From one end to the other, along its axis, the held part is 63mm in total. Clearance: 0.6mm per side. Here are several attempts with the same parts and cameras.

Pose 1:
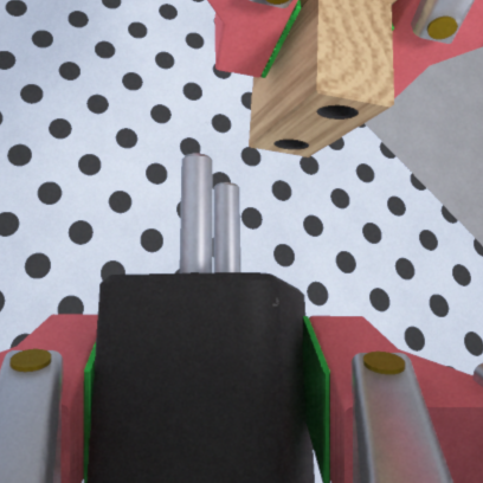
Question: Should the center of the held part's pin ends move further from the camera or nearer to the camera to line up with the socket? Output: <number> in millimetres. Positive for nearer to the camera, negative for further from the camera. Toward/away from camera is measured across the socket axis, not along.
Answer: -5.2
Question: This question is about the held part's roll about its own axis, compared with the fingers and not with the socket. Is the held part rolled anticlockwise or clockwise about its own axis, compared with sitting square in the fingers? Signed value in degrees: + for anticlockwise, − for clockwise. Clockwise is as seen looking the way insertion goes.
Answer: 14
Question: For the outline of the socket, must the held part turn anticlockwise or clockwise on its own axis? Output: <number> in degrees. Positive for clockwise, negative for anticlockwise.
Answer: 29

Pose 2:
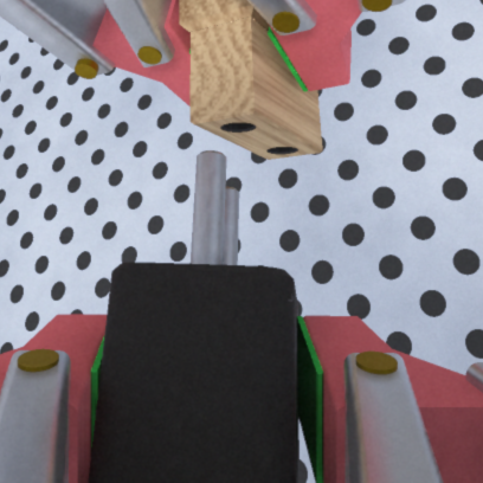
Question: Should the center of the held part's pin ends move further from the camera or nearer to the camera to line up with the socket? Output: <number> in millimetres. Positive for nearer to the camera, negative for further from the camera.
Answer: -16.8
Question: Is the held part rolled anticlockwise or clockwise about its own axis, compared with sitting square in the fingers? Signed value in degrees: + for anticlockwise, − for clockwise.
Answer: 8
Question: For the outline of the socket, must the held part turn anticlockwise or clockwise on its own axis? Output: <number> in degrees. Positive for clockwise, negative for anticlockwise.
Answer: -22

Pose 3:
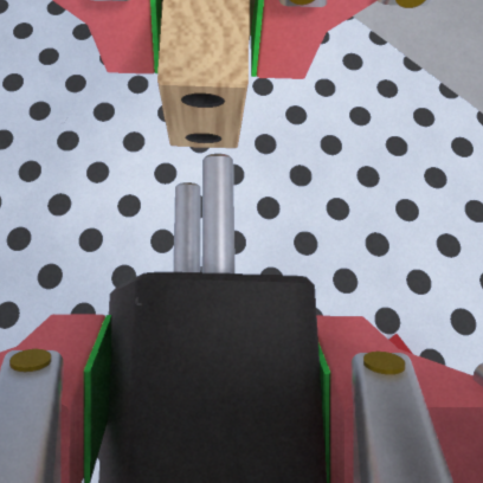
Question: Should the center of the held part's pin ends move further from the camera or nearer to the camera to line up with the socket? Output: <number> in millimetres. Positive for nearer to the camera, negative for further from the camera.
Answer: 2.3
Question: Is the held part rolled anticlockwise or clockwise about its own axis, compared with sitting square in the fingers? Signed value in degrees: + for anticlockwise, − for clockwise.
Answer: -15
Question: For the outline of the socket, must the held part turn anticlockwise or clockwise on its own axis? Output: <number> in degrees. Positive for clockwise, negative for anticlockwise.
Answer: -15

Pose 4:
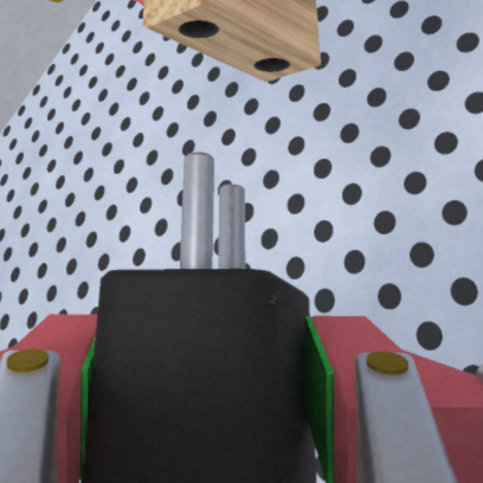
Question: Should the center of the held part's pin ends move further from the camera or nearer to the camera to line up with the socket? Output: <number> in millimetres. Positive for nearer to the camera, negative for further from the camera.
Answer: 2.5
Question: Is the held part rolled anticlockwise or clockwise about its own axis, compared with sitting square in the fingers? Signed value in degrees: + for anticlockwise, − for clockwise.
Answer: 16
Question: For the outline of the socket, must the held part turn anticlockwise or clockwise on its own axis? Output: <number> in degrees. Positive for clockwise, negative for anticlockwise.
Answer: -25

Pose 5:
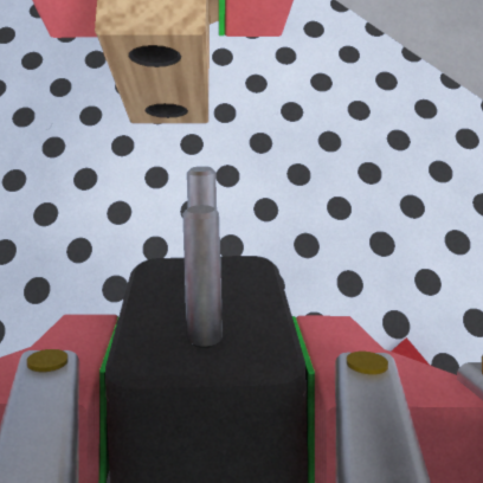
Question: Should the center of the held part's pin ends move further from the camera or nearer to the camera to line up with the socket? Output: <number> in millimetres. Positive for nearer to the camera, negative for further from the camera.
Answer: 6.9
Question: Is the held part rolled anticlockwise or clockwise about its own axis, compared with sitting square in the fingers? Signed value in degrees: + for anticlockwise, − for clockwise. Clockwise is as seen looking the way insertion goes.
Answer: 0
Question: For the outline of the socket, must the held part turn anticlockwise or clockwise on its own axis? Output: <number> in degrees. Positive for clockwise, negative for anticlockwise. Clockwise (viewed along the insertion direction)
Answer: -1

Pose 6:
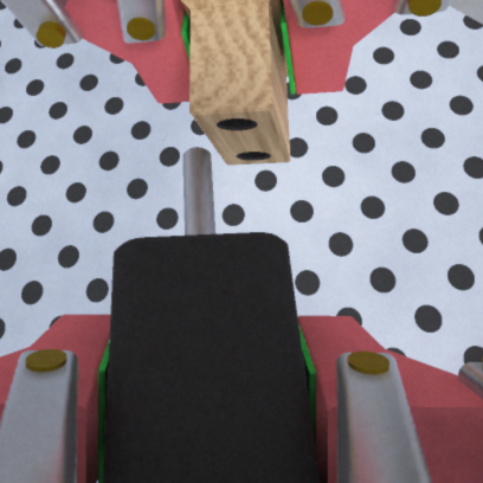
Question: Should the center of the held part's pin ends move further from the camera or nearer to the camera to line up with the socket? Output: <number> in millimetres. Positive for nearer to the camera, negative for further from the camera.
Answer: 1.8
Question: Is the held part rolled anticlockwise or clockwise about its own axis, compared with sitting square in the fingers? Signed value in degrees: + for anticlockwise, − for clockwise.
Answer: 0
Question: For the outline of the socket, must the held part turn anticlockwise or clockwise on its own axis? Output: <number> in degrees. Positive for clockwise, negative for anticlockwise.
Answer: -11

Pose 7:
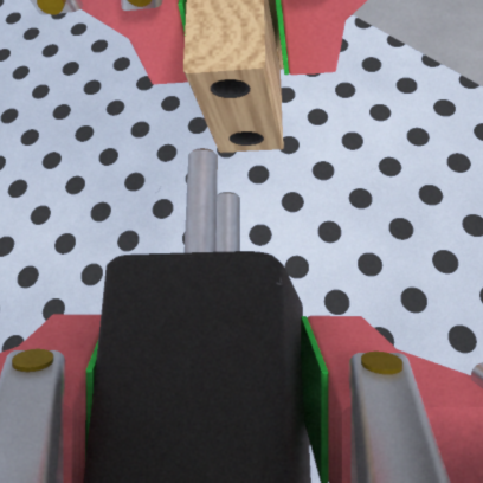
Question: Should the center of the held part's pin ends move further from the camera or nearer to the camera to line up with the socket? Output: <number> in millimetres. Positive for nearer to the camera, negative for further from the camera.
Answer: 0.8
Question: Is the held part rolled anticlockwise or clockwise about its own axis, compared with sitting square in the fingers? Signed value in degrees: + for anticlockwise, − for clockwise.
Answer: 13
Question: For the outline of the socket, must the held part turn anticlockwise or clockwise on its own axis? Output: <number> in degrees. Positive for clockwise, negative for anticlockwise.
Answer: 2

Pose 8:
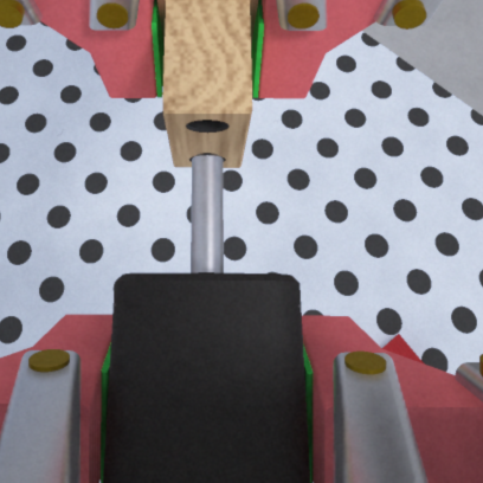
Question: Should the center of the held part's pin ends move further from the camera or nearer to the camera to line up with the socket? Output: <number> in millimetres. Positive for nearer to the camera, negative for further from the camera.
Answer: 0.0
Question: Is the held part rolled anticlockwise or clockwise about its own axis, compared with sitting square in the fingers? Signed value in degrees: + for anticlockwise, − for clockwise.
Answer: 0
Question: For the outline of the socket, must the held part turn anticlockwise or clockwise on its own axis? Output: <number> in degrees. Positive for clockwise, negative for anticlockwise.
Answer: 0
